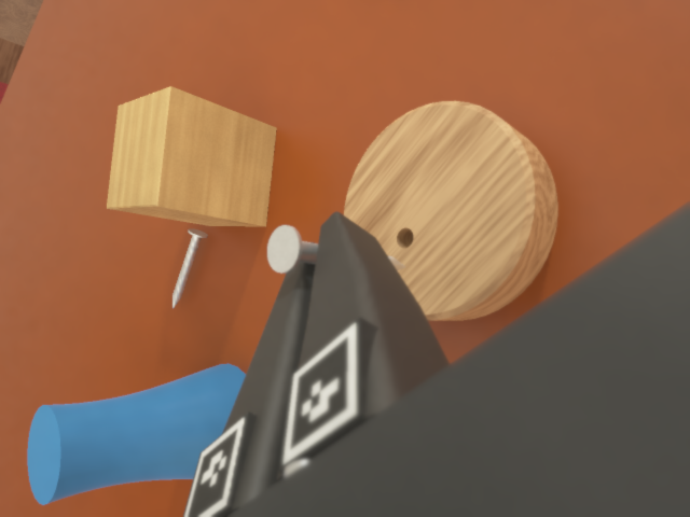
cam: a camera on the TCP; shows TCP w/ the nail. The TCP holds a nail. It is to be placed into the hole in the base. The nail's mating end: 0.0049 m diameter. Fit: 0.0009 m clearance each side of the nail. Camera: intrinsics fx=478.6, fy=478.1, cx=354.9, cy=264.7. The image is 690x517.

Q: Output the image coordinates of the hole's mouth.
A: x=404, y=238

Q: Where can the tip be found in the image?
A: x=404, y=266

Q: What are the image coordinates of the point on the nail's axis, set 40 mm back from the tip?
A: x=308, y=252

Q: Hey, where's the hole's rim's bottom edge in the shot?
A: x=402, y=248

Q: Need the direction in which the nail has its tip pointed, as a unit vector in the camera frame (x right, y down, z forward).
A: [0.65, 0.09, 0.76]

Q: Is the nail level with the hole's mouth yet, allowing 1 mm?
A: No

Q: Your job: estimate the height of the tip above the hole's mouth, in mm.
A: 10 mm

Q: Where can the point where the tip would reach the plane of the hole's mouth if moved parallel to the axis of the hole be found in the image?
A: x=421, y=269

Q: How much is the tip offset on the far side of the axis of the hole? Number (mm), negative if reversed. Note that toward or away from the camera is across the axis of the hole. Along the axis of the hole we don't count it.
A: -9

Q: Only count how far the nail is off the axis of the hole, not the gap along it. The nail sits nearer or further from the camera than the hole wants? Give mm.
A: Nearer, 9 mm.

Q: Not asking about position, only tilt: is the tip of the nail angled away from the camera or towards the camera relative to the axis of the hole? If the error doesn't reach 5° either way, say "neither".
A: neither
